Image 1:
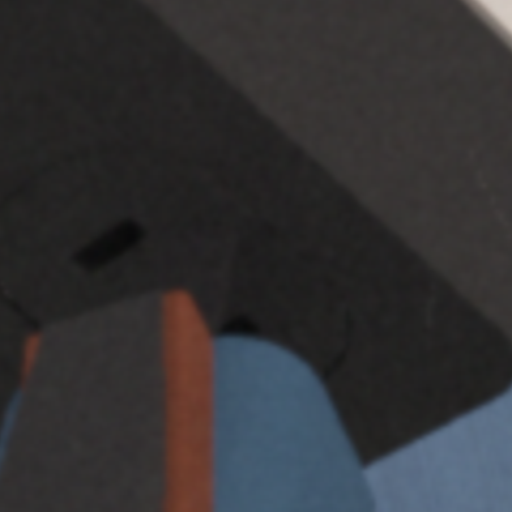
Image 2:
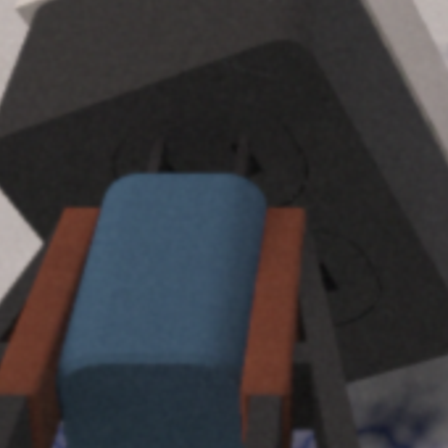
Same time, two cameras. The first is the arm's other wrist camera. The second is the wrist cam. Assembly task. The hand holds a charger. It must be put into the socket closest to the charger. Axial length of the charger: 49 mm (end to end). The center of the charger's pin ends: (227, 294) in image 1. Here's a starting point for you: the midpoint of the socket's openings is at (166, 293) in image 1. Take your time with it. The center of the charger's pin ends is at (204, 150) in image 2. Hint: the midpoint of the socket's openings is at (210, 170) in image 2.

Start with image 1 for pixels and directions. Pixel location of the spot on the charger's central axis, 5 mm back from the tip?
(218, 337)
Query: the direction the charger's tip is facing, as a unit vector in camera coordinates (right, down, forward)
[0.15, -0.61, 0.78]
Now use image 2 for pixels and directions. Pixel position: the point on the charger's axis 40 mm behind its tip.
(165, 363)
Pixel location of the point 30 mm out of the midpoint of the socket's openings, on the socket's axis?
(187, 325)
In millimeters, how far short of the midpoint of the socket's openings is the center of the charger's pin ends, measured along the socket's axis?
1.9 mm
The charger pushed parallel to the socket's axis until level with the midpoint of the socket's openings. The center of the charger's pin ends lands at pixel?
(205, 142)
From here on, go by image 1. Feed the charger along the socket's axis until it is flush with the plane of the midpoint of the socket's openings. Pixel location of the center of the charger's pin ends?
(231, 278)
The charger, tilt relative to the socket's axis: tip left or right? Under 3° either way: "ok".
ok
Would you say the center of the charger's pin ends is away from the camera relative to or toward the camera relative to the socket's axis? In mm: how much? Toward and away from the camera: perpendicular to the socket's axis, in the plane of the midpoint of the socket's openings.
Toward, 3.5 mm
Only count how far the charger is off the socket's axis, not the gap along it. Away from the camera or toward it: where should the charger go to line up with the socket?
Away from it
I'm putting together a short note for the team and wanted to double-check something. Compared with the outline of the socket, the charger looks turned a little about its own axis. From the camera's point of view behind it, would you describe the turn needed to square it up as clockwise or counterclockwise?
Counterclockwise
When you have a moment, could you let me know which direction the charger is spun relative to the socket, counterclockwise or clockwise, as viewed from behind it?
Clockwise
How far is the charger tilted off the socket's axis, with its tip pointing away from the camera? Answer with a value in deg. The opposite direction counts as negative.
+1.4
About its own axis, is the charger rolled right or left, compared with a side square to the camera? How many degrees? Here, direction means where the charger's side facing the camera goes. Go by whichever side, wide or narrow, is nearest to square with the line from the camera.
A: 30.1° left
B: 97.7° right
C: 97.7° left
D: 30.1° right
A
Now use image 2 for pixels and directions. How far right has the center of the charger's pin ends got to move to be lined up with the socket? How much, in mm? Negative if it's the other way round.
+1.5
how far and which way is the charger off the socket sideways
1.5 mm left
